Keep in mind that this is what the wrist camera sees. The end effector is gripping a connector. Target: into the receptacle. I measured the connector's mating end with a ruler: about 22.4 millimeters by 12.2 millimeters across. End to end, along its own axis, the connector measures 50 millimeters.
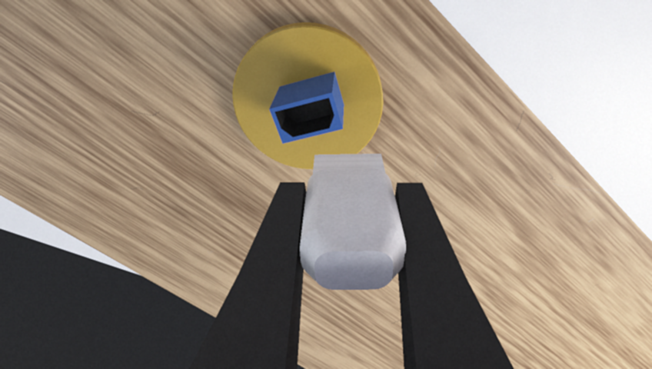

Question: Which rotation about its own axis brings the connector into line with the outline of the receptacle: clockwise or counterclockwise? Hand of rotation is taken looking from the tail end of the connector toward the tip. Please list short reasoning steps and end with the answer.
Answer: Across its tip, its midline runs from (315, 170) to (380, 169)
Matched to the receptacle, that would run from (316, 177) to (379, 161)
So it's rolled about 15° clockwise
=> Counterclockwise

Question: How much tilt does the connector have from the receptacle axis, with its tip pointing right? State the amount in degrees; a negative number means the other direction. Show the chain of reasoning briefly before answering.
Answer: Tip at (347, 169)
50 mm back along its center line: (353, 270)
If it were straight, that would be at (346, 275)
The difference has a component of 6.4 px right
At about 4.2 px/mm, that's 6.4 / 4.2 = 1.5 mm
Its tail end leans asin(1.5 / 50) = 2° that way, so its tip points left
=> -2

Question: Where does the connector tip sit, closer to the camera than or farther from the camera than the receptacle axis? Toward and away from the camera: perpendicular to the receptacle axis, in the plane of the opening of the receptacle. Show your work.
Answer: Tip at (347, 169), receptacle at (306, 119)
Gap along the axis ≈ 31.3 mm
Pushed straight in, it lands at (348, 131)
Its miss has a component of 6.6 px farther from the camera
Scale that way ≈ 2.25 px/mm
Offset = 6.6 / 2.25 = 2.9 mm
=> Farther

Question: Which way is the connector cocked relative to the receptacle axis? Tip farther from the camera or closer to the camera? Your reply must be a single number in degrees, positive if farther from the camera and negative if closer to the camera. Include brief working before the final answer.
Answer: Tip at (347, 169)
50 mm back along its center line: (353, 270)
If it were straight, that would be at (346, 275)
The difference has a component of 5.7 px closer to the camera
At about 3.08 px/mm, that's 5.7 / 3.08 = 1.9 mm
Its tail end leans asin(1.9 / 50) = 2° that way, so its tip points farther from the camera
=> 2
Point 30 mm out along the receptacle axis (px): (298, 154)
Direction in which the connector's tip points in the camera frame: [0.01, -0.49, 0.87]
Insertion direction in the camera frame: [0.05, -0.52, 0.85]
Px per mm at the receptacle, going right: 2.5
